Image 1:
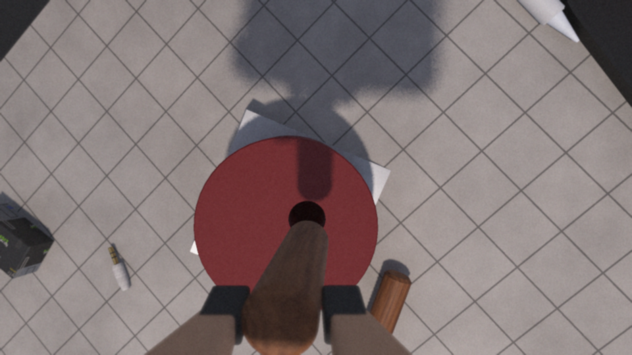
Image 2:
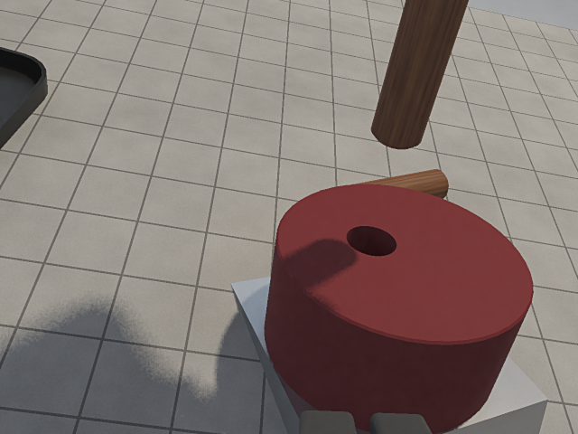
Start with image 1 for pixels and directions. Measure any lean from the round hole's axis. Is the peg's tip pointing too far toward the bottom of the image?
Yes
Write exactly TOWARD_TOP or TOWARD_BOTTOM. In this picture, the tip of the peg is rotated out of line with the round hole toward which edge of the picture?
TOWARD_BOTTOM
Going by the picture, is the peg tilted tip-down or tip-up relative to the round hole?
tip-down
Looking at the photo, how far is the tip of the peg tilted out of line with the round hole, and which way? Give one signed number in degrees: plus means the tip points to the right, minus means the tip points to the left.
4.9°
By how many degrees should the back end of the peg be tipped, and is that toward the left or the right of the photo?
4.9°, toward the right.
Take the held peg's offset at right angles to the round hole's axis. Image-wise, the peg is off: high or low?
High
